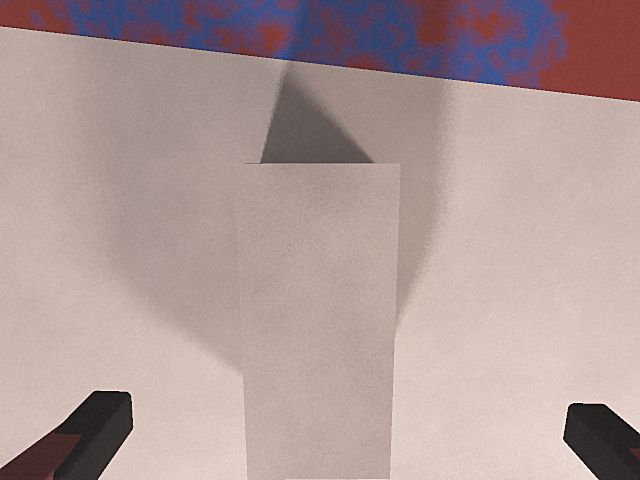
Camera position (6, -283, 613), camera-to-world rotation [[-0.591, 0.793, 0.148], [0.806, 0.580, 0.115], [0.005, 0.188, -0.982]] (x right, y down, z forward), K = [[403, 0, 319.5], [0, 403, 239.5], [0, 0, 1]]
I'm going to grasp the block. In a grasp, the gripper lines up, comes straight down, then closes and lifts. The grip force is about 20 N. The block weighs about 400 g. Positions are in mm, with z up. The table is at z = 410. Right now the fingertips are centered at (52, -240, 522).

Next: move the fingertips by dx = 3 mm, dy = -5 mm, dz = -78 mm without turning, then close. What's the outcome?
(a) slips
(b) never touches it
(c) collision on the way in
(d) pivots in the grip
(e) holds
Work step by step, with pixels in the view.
Open fingertips: (199, 302) and (444, 309)
Their height above the table: 34 mm
Way in: clear.
The fingers overlap it by 28 mm from their tips.
Width at the pads: 57 mm
Once gripped, the pads press on it head-on.
Weight: about 400 g
Center of mass: (318, 304), 2 mm horizontally from the middle of where it's gripped
The pads can hold that.
Answer: e

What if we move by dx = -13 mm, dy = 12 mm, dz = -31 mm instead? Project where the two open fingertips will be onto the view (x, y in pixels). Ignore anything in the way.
(230, 343) and (562, 352)

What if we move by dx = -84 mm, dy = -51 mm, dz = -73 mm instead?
(220, 63) and (501, 73)
